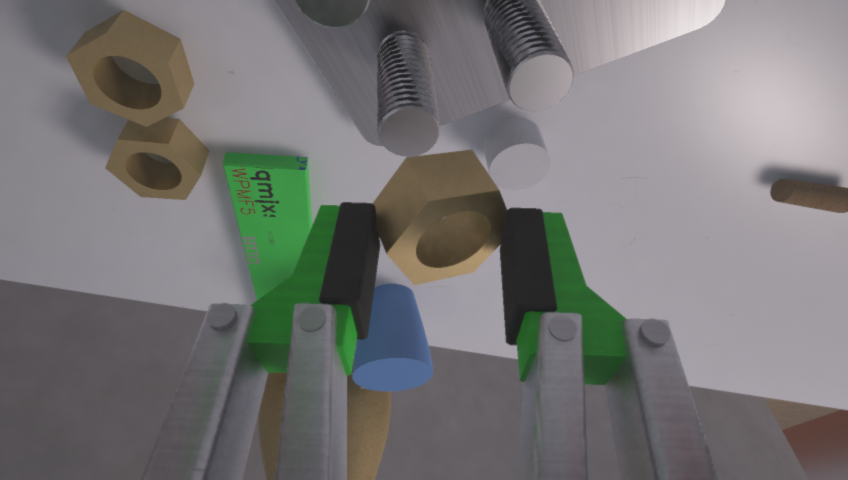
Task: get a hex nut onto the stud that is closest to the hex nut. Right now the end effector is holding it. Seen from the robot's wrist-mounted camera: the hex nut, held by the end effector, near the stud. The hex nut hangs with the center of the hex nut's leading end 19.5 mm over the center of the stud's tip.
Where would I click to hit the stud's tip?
x=409, y=133
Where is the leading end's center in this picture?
x=431, y=198
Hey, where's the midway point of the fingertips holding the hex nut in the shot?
x=440, y=227
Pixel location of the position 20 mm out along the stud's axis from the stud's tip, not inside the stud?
x=414, y=190
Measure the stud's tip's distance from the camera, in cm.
11.8 cm
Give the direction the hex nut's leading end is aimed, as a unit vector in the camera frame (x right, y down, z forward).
[-0.35, -0.71, 0.60]
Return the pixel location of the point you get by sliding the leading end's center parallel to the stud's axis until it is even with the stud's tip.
x=425, y=143
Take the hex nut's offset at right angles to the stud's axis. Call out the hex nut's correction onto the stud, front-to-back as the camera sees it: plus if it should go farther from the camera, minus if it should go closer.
-3 mm
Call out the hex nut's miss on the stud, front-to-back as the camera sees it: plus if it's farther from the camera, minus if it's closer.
+3 mm
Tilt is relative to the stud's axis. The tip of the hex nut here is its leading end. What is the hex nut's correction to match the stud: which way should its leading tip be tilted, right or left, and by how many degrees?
Right, 16 degrees
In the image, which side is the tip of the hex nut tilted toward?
Left
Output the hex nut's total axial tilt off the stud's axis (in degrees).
16°
